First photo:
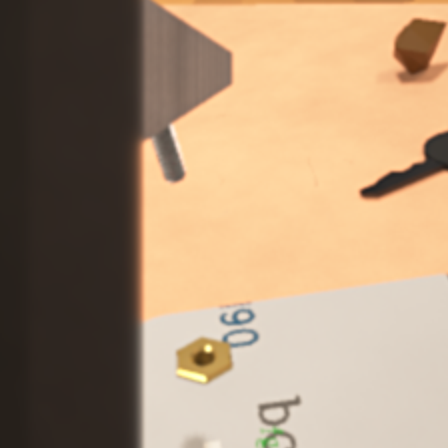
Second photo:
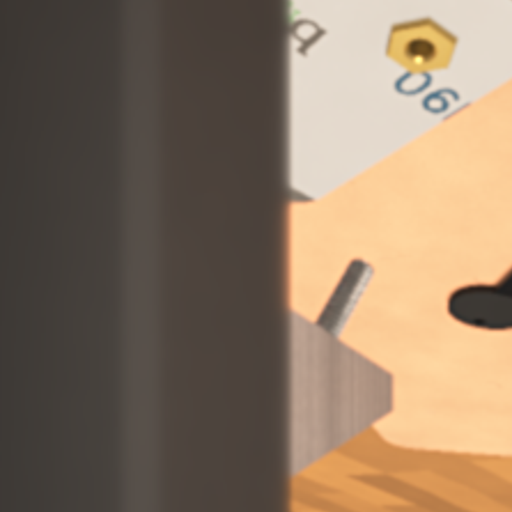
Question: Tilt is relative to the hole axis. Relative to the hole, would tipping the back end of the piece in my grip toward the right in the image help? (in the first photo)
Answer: Yes

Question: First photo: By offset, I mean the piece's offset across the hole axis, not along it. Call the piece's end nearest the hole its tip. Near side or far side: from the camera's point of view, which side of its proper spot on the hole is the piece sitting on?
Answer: Near side

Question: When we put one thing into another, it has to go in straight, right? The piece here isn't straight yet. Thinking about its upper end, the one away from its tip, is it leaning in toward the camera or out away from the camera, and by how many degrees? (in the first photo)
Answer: In toward the camera, 19 degrees.

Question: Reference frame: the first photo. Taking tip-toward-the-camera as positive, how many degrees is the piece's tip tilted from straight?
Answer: -19 degrees

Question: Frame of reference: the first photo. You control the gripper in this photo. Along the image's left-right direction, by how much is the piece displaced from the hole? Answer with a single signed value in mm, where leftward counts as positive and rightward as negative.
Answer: -1.3 mm

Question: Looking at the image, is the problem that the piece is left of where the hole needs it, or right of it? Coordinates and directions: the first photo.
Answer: It's right of it.

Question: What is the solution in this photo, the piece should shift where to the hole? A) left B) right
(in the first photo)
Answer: A
